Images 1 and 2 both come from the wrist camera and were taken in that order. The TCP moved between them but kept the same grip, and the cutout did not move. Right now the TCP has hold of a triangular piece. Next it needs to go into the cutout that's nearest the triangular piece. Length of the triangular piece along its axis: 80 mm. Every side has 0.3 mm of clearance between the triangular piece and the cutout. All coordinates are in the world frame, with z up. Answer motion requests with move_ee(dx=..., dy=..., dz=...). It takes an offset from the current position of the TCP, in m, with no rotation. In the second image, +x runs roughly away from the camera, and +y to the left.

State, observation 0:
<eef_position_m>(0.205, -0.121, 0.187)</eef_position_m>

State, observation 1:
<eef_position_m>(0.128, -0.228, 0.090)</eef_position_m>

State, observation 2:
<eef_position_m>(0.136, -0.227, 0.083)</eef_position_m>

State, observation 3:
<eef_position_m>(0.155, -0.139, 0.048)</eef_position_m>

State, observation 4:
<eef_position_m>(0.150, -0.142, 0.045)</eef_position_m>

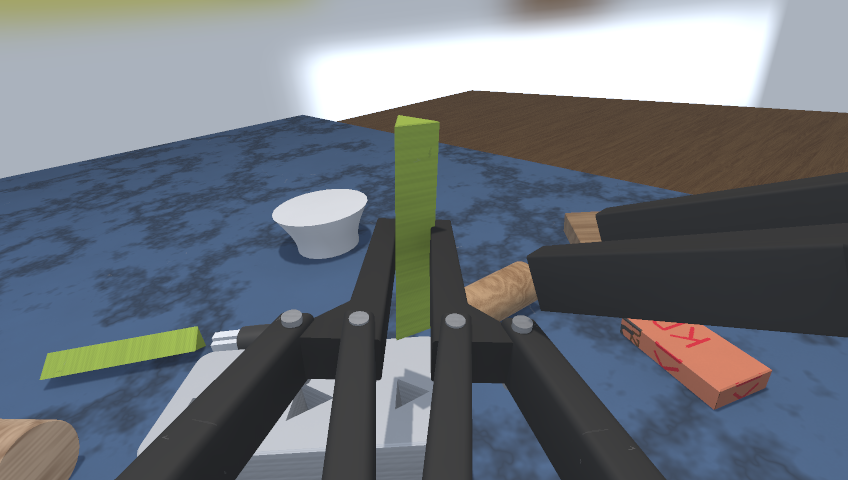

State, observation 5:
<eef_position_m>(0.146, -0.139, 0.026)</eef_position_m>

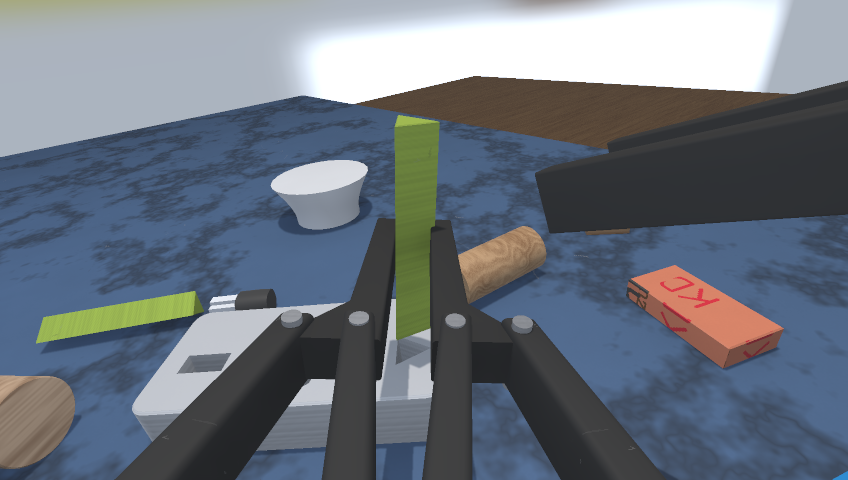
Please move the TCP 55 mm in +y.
move_ee(dx=0.000, dy=0.055, dz=0.000)
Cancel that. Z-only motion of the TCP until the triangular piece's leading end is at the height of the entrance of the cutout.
move_ee(dx=0.000, dy=0.000, dz=-0.008)
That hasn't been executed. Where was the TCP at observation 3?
(0.155, -0.139, 0.048)
